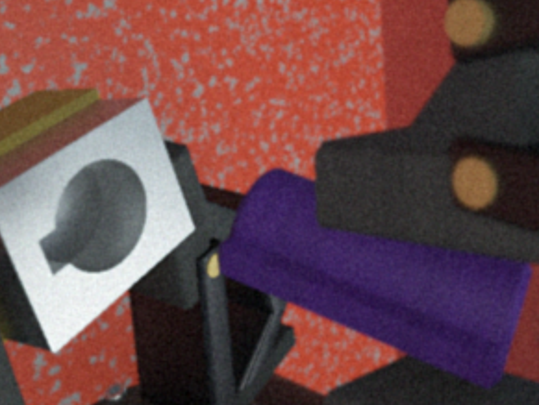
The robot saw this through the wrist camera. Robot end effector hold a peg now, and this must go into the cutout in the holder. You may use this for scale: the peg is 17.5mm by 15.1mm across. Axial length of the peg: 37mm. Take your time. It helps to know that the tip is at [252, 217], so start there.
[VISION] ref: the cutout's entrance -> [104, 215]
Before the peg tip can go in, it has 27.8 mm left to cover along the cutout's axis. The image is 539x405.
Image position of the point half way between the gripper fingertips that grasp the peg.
[374, 290]
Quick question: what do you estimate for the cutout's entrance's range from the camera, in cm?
12.2 cm
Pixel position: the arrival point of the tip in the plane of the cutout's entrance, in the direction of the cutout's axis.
[116, 205]
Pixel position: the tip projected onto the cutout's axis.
[241, 229]
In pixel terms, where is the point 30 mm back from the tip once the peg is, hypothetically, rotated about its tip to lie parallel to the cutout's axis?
[454, 235]
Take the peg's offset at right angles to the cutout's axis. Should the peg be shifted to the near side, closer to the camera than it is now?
Yes
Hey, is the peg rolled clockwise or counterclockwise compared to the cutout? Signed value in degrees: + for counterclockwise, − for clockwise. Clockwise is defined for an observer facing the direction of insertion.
-8
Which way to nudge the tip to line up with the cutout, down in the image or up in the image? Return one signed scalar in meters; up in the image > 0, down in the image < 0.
-0.0016
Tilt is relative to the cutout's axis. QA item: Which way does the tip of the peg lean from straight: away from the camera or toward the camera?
The tip leans 20° toward the camera.
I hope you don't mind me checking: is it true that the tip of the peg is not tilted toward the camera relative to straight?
No
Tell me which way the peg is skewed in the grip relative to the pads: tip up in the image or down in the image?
Up
